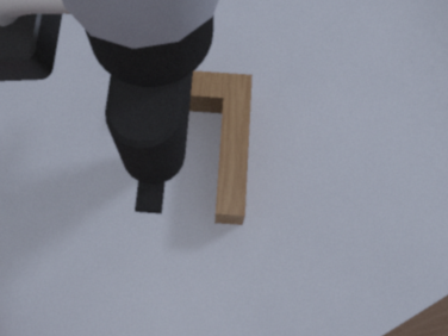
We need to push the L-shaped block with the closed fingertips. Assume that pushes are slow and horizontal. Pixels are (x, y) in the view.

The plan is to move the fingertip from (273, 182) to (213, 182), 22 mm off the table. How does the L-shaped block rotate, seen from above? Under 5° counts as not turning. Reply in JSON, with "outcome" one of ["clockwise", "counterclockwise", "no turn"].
{"outcome": "clockwise"}
